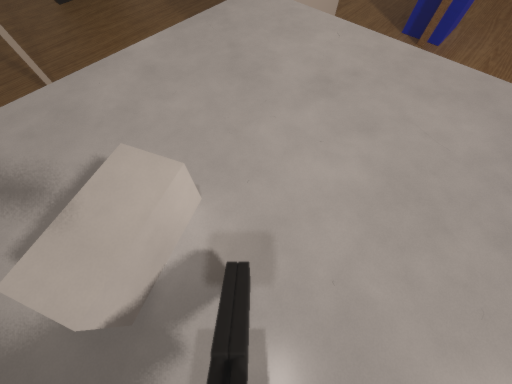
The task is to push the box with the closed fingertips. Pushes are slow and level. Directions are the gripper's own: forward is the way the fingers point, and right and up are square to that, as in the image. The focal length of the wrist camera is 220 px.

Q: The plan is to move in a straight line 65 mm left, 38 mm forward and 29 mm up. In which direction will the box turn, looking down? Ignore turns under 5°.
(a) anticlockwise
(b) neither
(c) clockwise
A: a

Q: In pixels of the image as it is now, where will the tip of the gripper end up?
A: [136, 195]

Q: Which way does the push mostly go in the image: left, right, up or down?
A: left

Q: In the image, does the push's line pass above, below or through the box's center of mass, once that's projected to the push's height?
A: Above it

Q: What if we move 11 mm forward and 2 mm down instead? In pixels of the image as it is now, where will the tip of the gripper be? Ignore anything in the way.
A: [240, 262]

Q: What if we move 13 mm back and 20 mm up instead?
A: [234, 261]

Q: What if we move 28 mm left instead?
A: [184, 275]

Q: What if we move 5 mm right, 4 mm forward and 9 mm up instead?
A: [247, 256]
